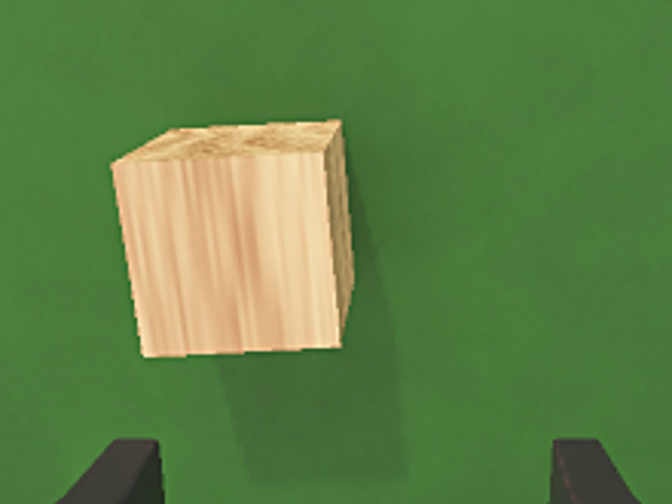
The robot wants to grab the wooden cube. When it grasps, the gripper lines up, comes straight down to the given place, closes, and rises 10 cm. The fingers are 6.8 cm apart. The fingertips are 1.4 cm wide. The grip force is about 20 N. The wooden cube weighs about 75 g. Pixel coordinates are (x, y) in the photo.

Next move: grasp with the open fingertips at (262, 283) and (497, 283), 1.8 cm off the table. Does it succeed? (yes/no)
no
